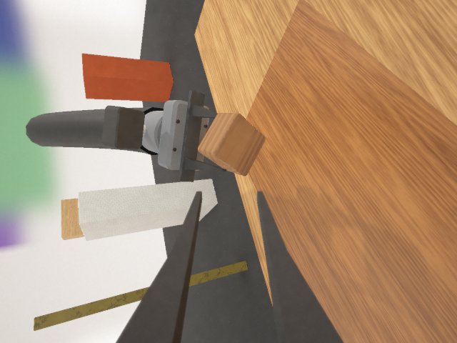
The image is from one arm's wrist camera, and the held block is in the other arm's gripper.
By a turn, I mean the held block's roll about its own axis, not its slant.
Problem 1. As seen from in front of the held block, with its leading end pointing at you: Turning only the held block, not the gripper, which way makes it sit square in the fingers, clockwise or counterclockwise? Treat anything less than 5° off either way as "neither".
Counterclockwise
